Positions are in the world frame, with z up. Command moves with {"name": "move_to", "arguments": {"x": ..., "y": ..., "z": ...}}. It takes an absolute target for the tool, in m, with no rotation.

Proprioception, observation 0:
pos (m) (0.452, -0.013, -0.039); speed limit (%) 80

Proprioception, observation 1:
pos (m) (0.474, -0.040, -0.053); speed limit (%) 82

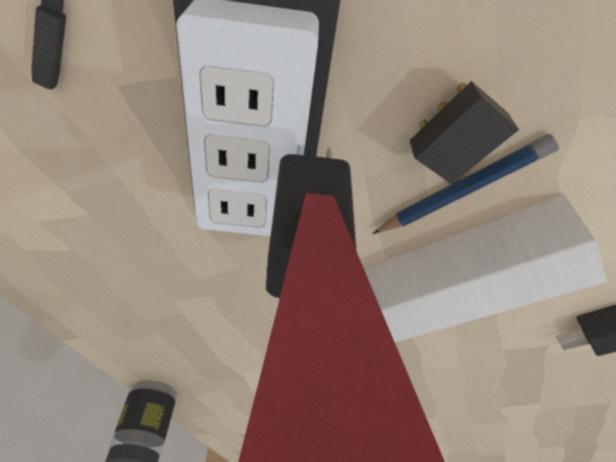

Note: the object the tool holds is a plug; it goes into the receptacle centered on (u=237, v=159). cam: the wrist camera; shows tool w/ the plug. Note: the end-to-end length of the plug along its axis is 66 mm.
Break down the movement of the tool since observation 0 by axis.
(0.022, -0.027, -0.014)
